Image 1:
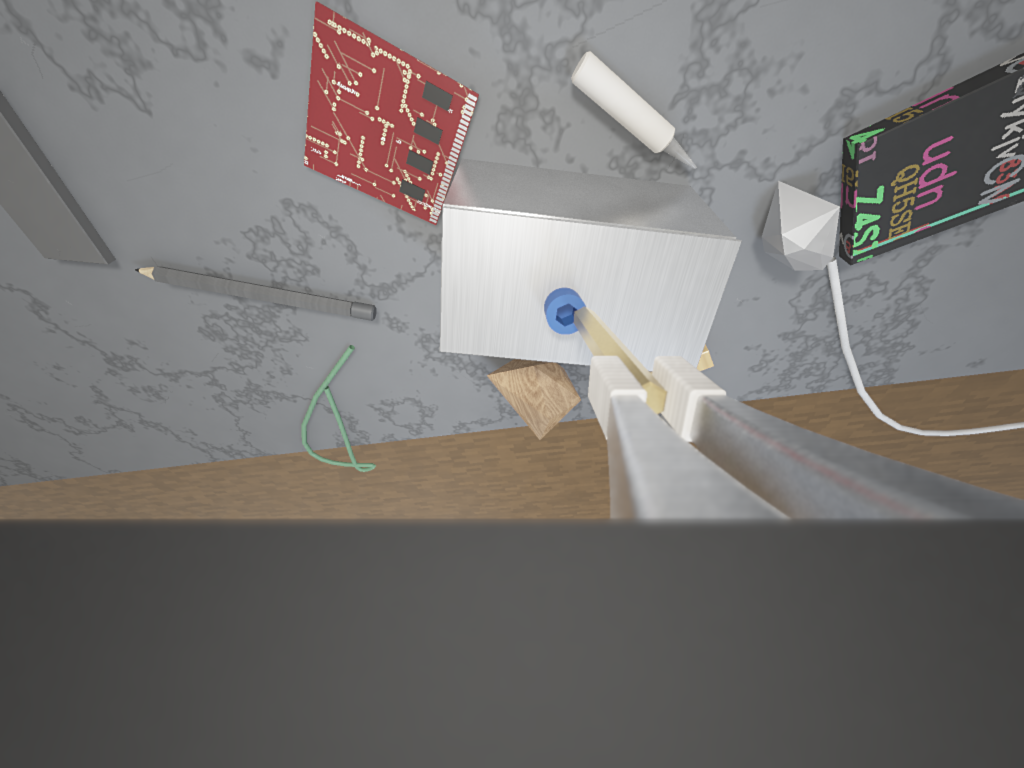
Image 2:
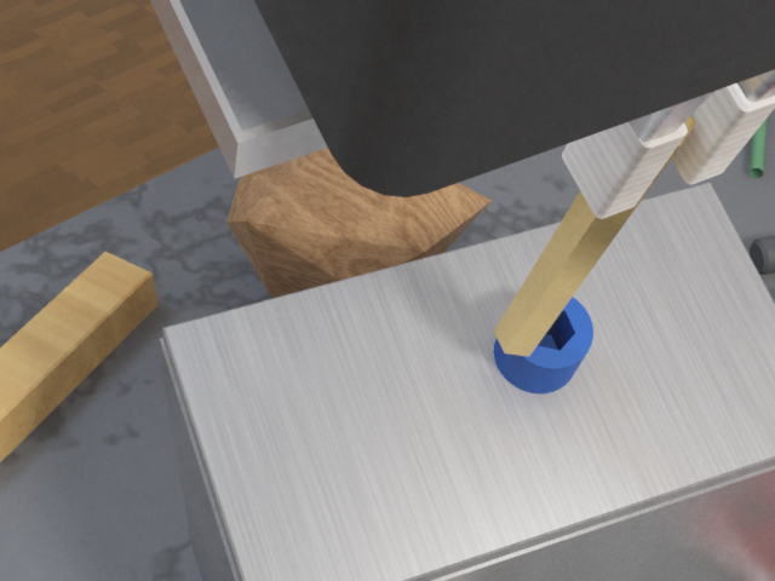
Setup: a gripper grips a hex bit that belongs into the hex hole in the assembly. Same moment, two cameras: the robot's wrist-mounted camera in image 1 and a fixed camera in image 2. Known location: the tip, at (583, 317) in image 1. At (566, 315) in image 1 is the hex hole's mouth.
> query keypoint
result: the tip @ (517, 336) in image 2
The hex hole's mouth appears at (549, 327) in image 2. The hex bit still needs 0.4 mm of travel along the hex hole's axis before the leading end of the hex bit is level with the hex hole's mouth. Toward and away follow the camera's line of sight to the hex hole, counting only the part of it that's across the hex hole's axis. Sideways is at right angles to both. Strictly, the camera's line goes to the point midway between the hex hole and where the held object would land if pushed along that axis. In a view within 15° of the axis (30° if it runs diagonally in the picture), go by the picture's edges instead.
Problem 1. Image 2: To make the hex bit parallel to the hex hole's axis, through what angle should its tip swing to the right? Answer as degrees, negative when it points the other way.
3
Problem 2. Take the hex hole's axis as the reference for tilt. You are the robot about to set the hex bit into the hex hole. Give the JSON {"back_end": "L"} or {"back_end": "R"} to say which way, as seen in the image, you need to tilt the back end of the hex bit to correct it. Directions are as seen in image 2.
{"back_end": "L"}
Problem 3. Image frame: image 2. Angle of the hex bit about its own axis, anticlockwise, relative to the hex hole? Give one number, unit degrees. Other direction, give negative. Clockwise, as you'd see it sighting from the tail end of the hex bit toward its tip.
6
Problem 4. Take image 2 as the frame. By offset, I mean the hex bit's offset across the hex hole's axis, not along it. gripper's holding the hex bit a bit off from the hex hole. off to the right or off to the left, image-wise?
to the left
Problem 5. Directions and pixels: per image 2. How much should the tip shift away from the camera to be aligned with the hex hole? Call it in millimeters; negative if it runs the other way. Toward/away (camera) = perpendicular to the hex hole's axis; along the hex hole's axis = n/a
4.6
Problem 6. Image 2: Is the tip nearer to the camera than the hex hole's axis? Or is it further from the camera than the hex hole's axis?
Nearer
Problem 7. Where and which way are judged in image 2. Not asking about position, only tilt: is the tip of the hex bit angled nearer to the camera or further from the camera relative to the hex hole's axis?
Further
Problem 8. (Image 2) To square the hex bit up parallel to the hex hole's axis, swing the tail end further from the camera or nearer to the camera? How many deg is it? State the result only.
Further, 2°
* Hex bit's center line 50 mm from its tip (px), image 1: (617, 362)
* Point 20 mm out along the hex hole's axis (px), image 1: (574, 333)
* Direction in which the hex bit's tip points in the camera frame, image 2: [-0.15, 0.40, 0.90]
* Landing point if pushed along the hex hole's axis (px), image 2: (516, 337)
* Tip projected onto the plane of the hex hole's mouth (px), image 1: (583, 316)
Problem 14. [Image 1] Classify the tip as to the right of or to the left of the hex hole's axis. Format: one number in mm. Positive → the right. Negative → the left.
5.1
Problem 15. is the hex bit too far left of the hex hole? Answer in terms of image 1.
no
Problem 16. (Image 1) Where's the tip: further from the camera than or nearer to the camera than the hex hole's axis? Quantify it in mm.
Further, 3.8 mm
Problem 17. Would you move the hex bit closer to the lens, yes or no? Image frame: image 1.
Yes
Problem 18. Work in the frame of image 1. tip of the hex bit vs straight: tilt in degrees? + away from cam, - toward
+4°
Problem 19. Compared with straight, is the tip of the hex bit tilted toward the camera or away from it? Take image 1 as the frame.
The tip is tilted 4° away from the camera.
